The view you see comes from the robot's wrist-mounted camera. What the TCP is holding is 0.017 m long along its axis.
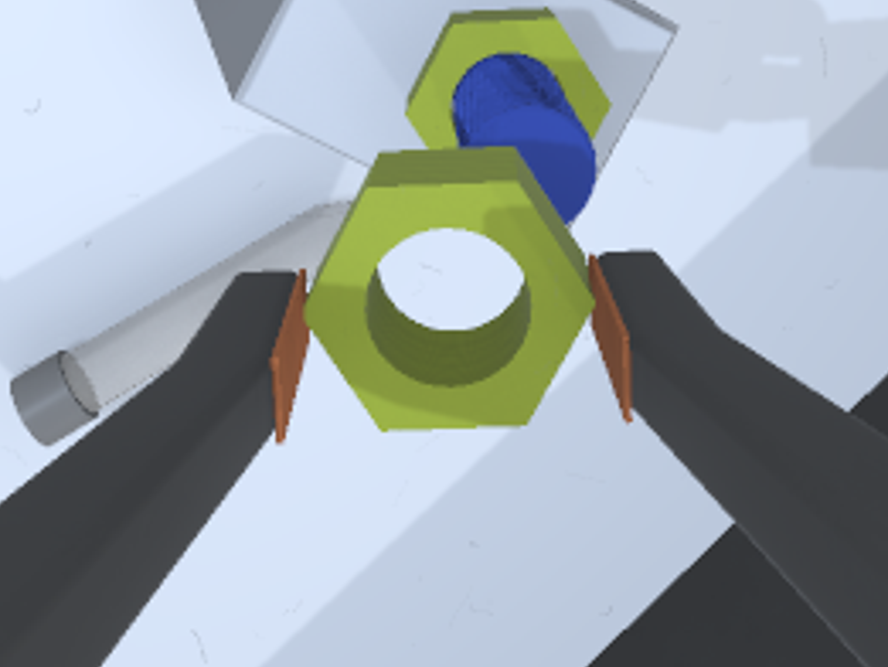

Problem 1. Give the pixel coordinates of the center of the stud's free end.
(529, 172)
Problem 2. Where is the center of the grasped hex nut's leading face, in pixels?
(452, 259)
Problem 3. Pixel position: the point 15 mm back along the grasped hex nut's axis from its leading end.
(448, 302)
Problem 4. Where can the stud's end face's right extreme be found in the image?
(592, 161)
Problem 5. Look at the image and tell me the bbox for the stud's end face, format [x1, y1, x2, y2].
[466, 110, 592, 234]
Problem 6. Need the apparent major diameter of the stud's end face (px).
128 px
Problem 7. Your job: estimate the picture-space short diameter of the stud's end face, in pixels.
123 px
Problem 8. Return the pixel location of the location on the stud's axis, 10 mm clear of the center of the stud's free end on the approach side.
(536, 191)
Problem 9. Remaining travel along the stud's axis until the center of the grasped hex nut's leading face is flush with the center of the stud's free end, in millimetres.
3.7 mm
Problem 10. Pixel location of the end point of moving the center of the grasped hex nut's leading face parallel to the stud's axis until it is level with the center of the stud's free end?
(451, 251)
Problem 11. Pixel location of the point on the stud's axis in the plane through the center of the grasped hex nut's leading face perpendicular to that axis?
(532, 179)
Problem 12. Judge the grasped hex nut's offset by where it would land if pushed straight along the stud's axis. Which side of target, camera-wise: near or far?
Far.
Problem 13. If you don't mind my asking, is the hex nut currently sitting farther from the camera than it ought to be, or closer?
farther
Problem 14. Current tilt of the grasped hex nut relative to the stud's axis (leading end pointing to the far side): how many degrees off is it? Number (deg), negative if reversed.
-1
